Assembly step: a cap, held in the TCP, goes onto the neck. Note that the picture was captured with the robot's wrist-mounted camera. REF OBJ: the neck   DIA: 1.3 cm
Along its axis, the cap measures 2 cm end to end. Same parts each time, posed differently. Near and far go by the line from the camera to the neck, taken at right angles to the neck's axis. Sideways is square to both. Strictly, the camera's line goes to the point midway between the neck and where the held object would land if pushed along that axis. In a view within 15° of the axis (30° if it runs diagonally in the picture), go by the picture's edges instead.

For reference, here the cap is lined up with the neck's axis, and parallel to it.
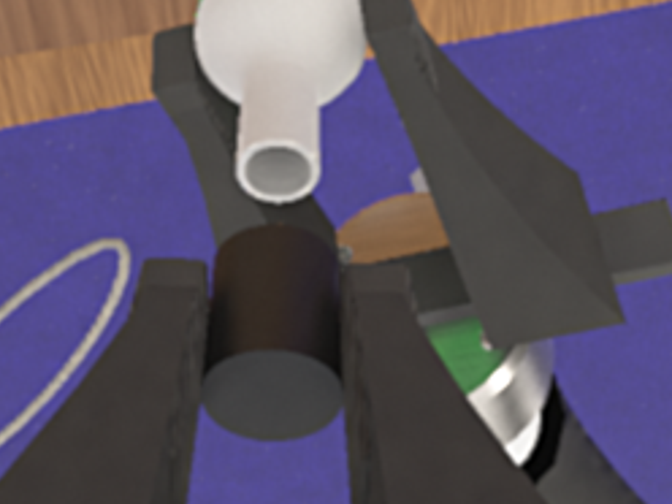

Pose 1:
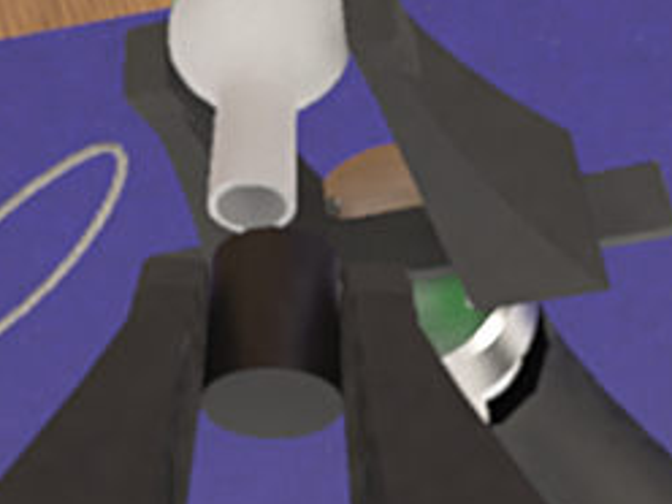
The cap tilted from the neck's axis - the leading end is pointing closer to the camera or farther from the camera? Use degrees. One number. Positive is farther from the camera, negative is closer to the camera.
0
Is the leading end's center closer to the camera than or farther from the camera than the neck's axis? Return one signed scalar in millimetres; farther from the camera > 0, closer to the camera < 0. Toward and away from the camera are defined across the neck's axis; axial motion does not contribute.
-2.6
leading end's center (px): (275, 262)
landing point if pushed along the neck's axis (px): (277, 197)

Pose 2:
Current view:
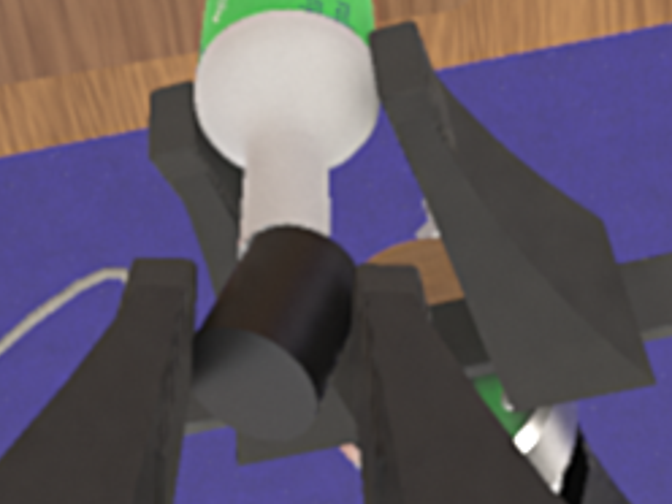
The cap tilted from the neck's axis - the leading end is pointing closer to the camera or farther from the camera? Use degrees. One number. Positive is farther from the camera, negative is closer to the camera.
6
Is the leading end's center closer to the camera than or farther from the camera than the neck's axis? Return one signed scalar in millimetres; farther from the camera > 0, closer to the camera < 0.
-0.2
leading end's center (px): (304, 275)
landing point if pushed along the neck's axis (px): (304, 255)

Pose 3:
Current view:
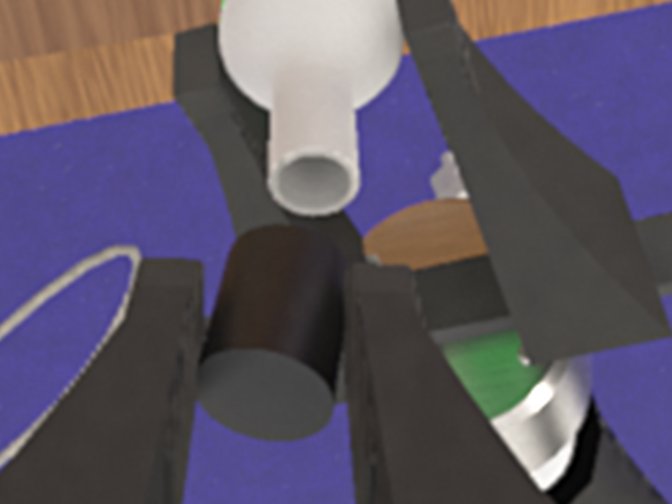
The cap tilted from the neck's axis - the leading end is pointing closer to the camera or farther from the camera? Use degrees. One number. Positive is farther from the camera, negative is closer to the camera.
0
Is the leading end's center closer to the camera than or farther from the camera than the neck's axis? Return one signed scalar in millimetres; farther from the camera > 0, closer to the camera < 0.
7.2
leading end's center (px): (289, 268)
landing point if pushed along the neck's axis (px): (290, 219)

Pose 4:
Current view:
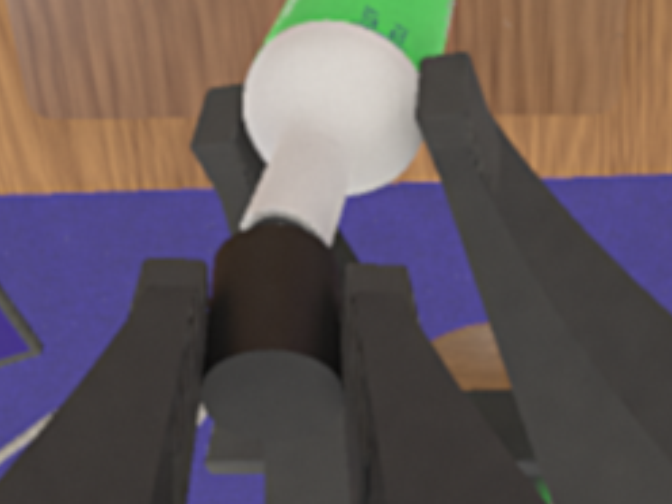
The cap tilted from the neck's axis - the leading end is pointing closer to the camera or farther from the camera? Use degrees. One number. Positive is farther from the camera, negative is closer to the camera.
-2
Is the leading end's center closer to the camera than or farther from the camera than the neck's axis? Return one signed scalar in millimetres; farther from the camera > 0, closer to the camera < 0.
0.4
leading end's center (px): (275, 267)
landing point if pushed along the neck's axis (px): (282, 249)

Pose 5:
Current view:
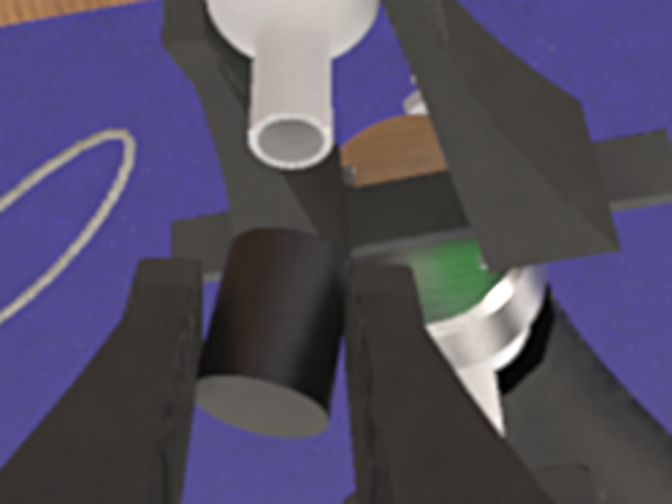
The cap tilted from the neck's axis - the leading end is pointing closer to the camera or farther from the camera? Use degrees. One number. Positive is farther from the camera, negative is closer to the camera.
-7
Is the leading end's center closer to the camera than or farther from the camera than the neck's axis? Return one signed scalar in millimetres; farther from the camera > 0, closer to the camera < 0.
-1.6
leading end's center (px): (291, 260)
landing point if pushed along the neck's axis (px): (293, 134)

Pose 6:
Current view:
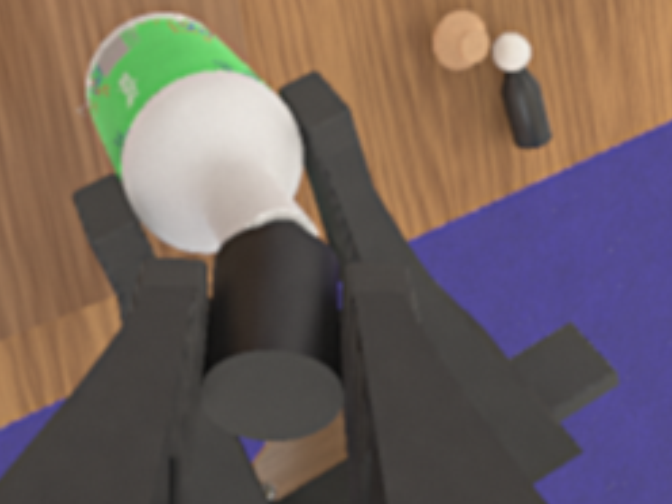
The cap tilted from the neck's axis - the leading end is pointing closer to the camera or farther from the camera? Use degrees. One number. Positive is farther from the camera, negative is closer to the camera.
-9
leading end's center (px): (275, 267)
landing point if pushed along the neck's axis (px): (266, 254)
